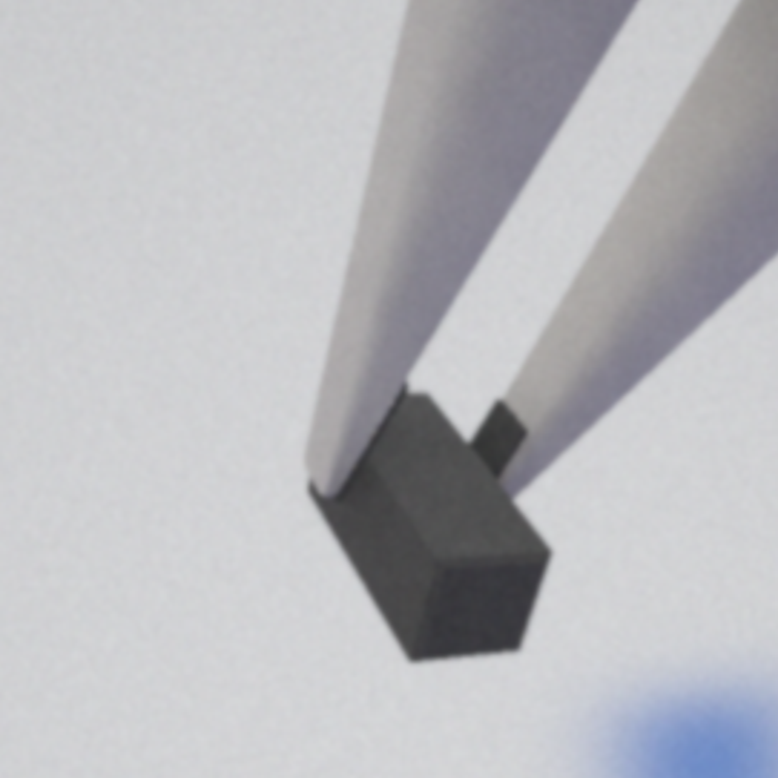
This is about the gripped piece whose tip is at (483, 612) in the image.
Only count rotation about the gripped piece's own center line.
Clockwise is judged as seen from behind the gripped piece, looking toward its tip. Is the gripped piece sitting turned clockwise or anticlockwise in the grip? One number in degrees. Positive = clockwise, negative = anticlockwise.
+19.7
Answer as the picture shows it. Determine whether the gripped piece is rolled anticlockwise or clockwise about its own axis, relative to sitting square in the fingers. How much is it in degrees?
Anticlockwise, 19.7 deg
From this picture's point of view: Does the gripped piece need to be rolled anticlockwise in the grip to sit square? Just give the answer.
No
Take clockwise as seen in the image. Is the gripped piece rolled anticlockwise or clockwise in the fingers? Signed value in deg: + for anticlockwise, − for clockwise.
+19.7
